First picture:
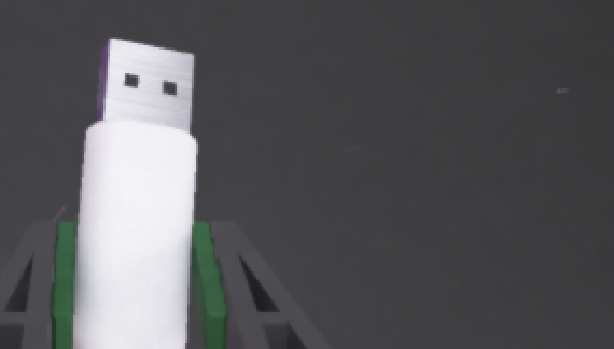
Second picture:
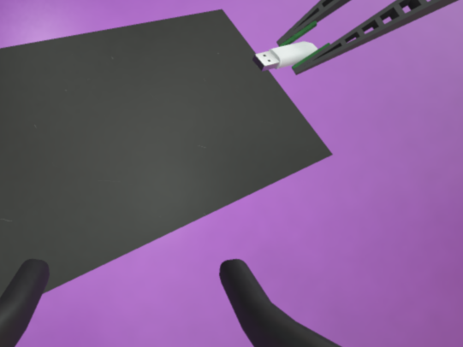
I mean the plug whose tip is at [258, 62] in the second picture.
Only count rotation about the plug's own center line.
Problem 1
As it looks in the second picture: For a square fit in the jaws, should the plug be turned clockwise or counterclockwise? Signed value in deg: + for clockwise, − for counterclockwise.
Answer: +16
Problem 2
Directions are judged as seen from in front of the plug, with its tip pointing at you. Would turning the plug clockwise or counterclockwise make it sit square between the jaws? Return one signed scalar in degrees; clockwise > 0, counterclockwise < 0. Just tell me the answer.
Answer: +16
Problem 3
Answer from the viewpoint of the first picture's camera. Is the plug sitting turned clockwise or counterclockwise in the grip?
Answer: Clockwise
